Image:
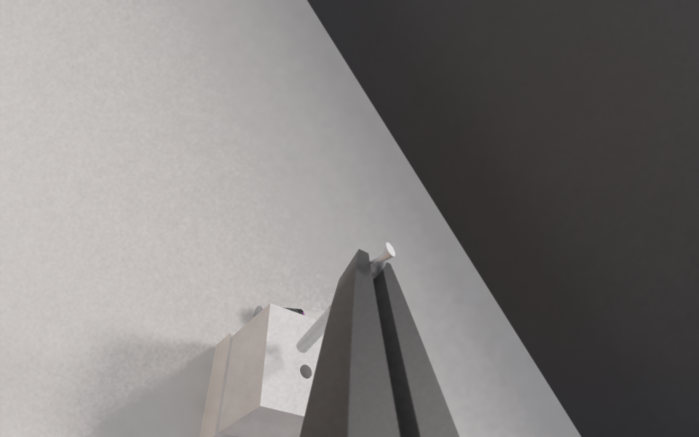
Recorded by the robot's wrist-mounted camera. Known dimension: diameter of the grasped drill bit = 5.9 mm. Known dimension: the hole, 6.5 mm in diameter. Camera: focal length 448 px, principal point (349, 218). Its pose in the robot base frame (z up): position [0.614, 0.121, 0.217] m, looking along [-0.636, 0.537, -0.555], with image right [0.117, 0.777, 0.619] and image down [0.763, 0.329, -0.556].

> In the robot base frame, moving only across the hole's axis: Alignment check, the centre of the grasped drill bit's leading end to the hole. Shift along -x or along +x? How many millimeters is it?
+x, 7 mm
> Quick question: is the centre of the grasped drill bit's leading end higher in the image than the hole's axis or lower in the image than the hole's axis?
higher
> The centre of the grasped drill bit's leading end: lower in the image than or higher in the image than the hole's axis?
higher
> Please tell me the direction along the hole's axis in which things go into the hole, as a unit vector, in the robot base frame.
[0.00, 0.00, -1.00]
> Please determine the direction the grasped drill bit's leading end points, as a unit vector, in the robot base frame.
[0.02, 0.18, -0.98]
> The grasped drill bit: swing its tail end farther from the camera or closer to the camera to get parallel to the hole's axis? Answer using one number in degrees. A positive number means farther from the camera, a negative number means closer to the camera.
8
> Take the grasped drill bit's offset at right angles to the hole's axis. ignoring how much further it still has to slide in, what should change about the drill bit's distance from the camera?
make it farther
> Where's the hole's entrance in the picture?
(306, 371)
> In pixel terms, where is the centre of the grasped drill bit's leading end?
(302, 347)
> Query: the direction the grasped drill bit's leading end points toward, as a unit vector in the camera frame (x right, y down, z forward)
[-0.46, 0.62, 0.63]
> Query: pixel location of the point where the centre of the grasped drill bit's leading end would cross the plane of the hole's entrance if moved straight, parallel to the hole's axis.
(293, 353)
